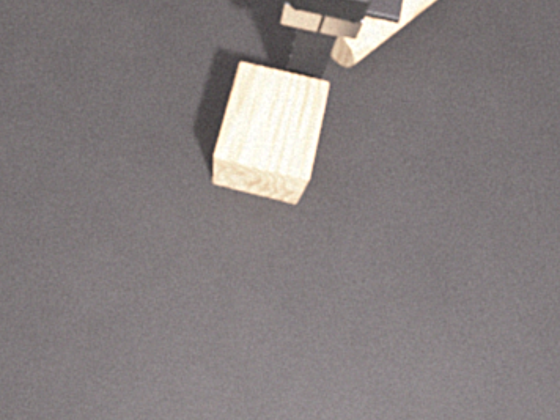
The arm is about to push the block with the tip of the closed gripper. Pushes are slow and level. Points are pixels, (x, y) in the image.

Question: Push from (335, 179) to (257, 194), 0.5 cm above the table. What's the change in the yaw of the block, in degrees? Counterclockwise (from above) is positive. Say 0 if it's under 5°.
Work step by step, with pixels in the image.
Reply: In the image, it goes mostly left.
The center of mass is at (268, 134). Projected to the push's height, it's at (265, 146).
The push's line passes below the center of mass.
Pushing left, below the center of mass, turns it clockwise.
Answer: -40
